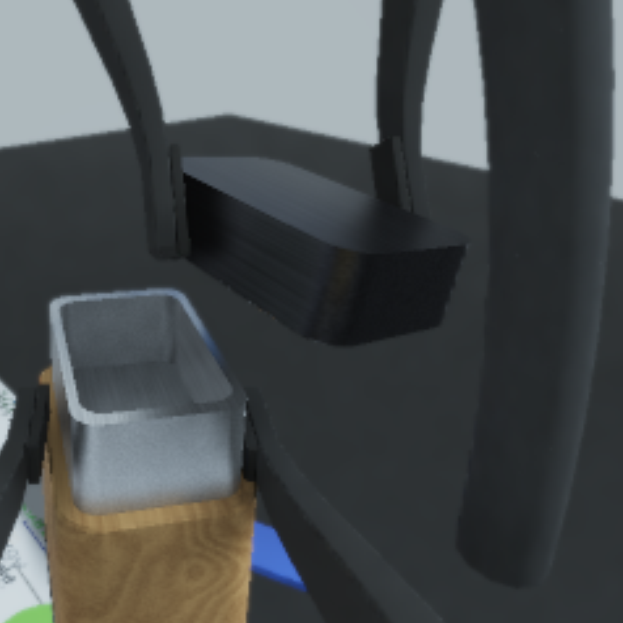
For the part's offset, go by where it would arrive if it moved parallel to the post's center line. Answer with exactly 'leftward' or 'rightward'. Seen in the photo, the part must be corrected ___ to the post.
leftward
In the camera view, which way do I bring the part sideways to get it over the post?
To the left
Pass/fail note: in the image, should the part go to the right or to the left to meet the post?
To the left
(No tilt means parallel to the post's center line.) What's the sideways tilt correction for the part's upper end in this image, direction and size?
Left, 8.9°
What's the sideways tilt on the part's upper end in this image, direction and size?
Right, 8.9°
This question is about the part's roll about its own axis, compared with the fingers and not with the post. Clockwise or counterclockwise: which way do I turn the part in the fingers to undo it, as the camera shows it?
clockwise
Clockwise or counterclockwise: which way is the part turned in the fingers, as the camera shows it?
counterclockwise
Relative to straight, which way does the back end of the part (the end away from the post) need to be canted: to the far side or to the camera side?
Camera side
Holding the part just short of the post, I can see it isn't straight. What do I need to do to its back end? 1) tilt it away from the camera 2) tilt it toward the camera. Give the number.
2
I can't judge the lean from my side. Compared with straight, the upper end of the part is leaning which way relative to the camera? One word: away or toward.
away
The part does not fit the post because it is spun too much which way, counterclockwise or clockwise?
counterclockwise
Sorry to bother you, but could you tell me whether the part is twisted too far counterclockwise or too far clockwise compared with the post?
Counterclockwise
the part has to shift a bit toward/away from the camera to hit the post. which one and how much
toward, 8.3 mm
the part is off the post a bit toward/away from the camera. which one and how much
away, 8.3 mm
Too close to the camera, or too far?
Too far.
